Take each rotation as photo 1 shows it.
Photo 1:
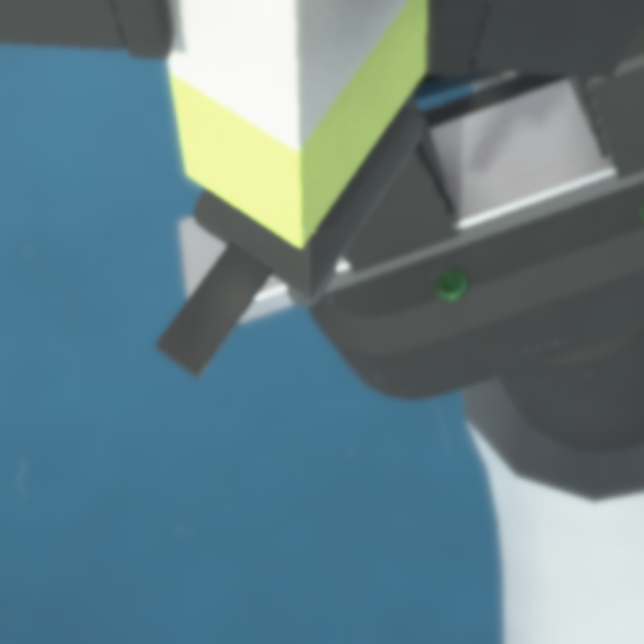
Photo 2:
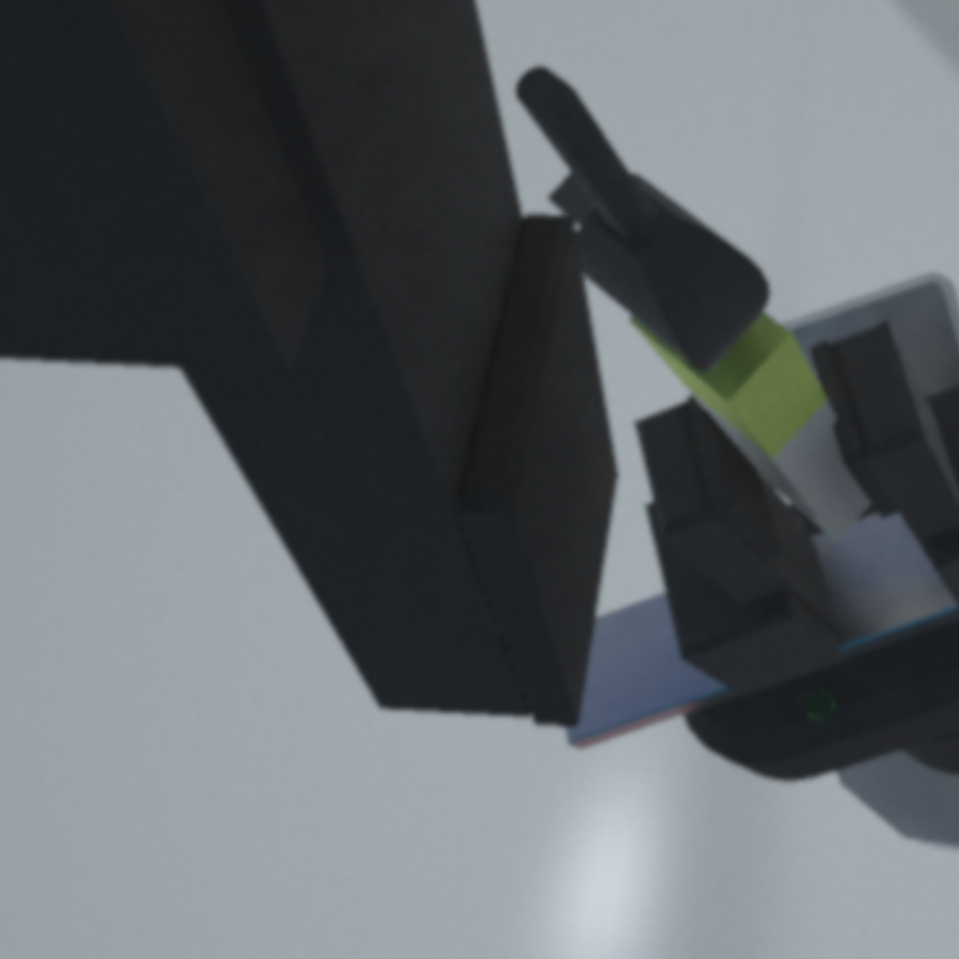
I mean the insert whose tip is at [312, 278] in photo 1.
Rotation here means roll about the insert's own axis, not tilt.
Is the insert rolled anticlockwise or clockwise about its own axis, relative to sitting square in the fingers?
Clockwise

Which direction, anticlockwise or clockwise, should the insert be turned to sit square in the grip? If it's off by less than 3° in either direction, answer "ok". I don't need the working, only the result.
Anticlockwise
